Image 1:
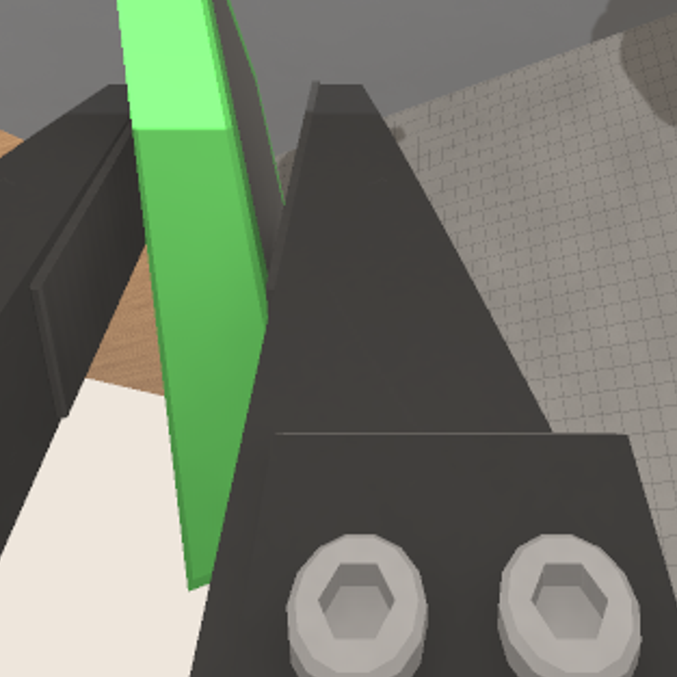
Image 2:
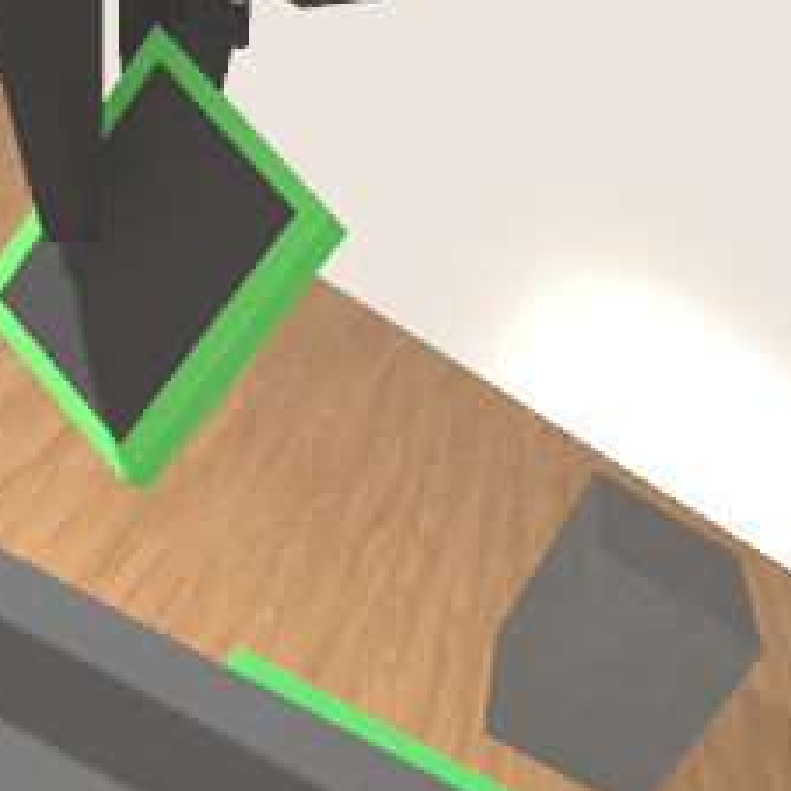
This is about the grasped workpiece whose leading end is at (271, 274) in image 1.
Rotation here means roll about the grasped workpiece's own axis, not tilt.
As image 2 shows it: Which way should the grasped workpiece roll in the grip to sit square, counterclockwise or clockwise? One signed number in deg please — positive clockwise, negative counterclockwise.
-17.5
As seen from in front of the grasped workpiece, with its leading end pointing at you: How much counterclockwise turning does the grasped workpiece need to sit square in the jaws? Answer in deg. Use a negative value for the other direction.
17.5
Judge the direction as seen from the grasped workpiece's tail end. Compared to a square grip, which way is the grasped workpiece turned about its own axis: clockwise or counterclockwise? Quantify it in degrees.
17.5° counterclockwise
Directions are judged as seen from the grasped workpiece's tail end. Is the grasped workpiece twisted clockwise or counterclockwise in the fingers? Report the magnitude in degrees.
17.5° counterclockwise
